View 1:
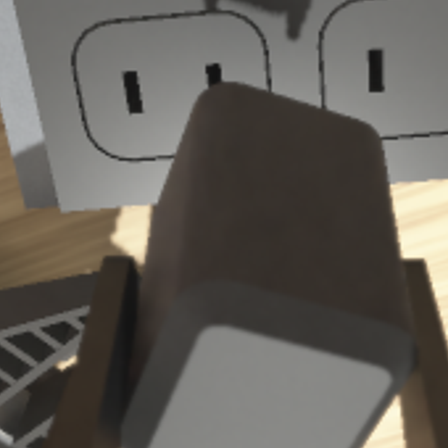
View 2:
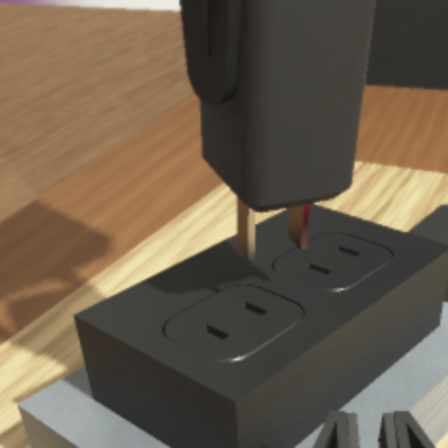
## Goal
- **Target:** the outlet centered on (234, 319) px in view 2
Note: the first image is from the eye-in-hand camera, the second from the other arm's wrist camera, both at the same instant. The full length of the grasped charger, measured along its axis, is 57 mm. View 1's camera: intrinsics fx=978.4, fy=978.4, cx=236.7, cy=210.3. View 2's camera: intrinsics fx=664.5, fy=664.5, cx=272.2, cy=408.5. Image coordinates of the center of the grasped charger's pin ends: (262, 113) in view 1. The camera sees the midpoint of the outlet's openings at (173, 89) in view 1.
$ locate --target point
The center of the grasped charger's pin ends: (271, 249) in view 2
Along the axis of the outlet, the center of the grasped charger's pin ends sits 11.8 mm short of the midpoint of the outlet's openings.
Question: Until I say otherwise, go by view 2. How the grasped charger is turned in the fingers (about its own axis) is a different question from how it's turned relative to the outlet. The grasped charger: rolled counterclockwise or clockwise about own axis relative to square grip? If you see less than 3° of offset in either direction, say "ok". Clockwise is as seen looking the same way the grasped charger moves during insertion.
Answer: clockwise
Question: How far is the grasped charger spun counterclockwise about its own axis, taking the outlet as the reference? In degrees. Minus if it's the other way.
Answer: -25
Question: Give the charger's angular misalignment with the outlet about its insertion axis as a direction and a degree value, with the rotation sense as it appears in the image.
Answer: clockwise 25 deg
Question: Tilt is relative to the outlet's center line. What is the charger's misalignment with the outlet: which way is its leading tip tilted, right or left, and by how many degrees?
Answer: Left, 3 degrees
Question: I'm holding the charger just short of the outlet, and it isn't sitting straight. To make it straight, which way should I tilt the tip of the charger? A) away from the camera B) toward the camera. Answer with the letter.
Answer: B
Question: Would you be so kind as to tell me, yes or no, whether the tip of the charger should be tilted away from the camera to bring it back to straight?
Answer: No
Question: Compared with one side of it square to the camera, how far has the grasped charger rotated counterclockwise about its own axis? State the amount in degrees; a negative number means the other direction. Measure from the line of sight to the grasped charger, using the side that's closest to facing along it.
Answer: 26
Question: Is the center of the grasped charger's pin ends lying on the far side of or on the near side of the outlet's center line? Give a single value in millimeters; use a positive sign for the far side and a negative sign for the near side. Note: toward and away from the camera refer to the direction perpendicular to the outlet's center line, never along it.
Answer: 10
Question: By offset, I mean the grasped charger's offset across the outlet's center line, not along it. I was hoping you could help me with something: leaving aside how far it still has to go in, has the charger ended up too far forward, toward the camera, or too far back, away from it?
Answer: back
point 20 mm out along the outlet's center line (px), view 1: (165, 150)
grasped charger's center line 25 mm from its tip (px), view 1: (262, 221)
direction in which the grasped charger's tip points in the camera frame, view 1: [0.02, -0.61, 0.80]
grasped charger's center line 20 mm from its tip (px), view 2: (275, 162)
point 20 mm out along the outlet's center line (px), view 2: (229, 235)
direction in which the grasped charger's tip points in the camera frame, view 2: [-0.04, 0.71, 0.70]
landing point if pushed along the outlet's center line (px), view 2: (272, 295)
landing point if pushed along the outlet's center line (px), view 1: (260, 79)
